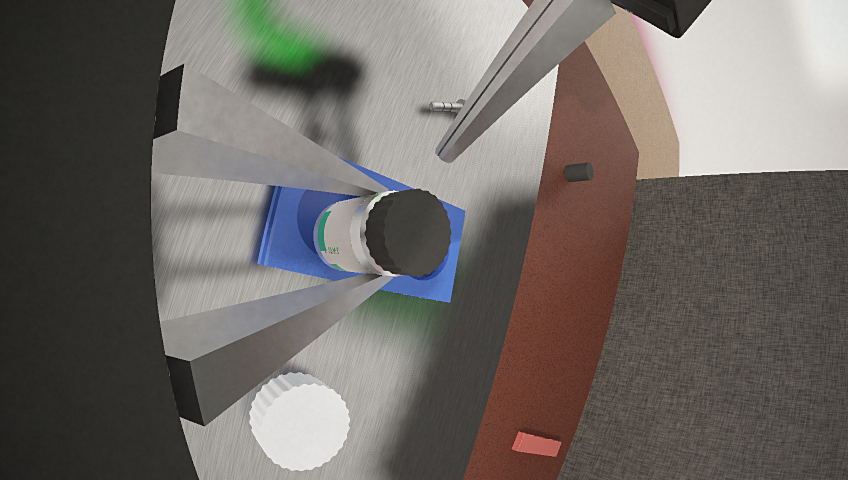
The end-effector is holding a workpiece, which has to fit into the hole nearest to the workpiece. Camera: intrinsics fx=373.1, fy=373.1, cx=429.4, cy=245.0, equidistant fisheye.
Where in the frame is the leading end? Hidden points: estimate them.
(342, 236)
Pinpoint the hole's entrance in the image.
(335, 217)
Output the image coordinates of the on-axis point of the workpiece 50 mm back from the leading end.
(405, 233)
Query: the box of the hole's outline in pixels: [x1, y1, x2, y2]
[297, 175, 371, 259]
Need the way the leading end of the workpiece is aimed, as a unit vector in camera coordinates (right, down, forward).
[-0.66, 0.00, 0.75]
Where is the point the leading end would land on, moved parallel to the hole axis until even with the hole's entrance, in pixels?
(336, 236)
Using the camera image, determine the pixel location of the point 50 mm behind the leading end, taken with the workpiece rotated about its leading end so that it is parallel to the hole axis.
(406, 234)
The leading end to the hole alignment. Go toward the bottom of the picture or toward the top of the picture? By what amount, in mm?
Up, 9.4 mm
